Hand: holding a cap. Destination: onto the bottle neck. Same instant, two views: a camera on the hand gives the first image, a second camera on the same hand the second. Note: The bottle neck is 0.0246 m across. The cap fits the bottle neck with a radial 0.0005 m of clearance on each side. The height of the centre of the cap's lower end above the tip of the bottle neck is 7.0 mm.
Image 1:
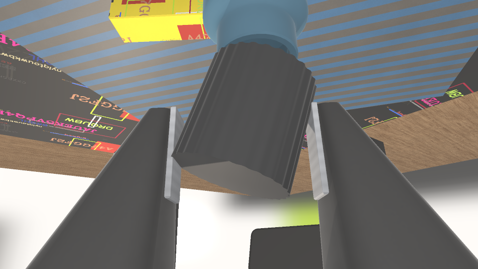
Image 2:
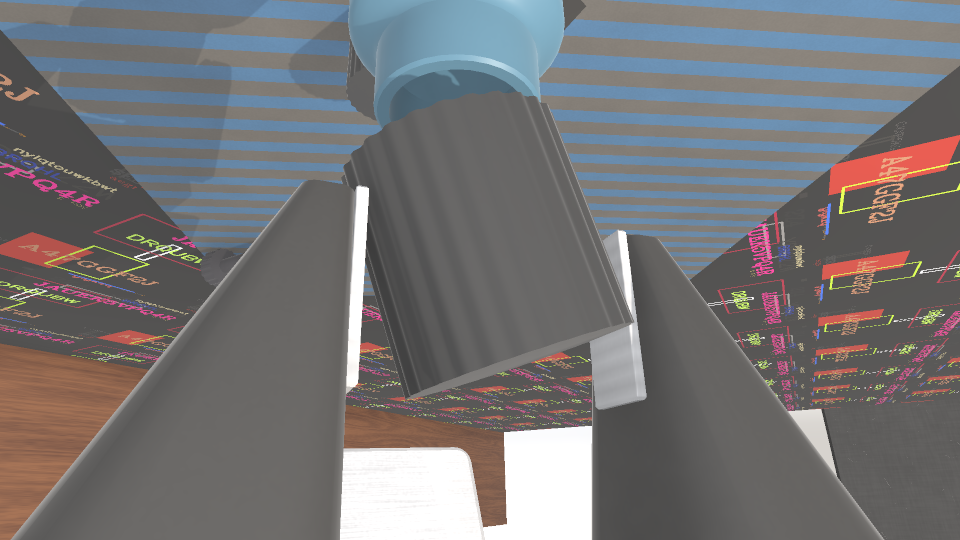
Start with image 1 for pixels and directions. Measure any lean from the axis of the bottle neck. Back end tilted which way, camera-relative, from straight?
Toward the camera.
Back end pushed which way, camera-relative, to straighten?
Away from the camera.
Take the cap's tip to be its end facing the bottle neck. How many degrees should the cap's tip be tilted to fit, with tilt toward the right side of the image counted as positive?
-19°
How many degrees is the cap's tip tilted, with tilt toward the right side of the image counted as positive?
19°
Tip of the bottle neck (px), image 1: [257, 60]
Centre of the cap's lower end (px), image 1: [262, 80]
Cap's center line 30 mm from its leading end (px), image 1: [230, 175]
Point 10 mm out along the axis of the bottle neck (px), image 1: [258, 89]
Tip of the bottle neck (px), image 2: [457, 116]
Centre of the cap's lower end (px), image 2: [449, 156]
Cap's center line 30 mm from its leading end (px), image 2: [518, 357]
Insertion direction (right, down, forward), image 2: [-0.02, -0.93, 0.37]
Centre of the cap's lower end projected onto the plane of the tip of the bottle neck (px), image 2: [449, 116]
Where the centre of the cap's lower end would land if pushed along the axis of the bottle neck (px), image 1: [261, 60]
